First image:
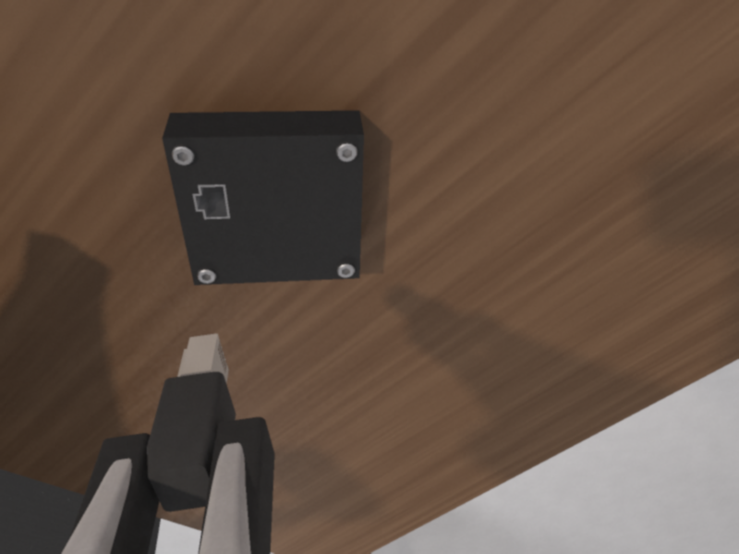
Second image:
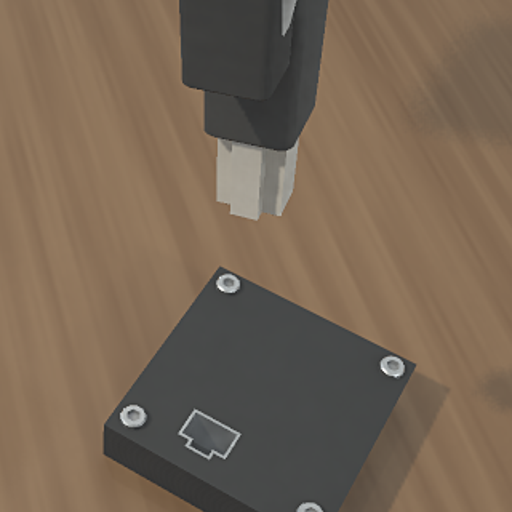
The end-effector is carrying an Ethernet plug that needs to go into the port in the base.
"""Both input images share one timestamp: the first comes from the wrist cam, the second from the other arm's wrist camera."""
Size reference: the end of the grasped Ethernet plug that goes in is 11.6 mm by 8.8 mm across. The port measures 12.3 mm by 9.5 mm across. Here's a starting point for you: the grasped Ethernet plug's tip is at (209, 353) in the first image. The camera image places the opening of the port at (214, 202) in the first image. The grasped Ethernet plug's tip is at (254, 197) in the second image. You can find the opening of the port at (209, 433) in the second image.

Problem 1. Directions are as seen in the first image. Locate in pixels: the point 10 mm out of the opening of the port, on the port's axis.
(211, 219)
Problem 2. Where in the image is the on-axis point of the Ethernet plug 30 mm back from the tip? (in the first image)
(191, 449)
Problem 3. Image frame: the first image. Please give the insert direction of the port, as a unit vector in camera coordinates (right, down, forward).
[-0.11, -0.67, 0.74]
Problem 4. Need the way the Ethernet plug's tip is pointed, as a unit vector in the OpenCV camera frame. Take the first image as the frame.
[-0.10, -0.55, 0.83]
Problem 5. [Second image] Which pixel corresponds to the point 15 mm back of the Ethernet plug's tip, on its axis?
(259, 120)
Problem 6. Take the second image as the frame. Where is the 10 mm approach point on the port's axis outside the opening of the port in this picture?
(215, 414)
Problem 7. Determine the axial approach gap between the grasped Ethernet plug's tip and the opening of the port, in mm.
71.8 mm
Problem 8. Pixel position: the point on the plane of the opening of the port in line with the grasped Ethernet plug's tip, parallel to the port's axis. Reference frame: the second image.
(202, 406)
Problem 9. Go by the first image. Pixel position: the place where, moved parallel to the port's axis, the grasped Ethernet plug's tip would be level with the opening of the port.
(230, 188)
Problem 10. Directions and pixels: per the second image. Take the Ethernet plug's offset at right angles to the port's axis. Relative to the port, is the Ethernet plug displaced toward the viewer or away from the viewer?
Away from the viewer
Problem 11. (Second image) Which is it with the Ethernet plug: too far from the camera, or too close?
Too far from the camera, 7.3 mm.
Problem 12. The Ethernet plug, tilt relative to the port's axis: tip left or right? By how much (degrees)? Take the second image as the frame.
Right, 9°
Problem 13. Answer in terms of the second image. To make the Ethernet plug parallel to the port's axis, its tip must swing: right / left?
Left
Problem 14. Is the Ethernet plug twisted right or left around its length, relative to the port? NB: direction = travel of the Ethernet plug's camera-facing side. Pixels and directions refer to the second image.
Right
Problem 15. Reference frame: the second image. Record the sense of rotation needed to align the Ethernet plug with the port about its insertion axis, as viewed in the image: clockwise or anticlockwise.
clockwise
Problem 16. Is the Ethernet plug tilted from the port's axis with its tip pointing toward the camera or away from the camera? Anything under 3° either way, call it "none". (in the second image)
none
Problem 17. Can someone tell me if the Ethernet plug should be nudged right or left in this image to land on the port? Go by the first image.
It should be nudged left.
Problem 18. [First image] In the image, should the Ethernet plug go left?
Yes
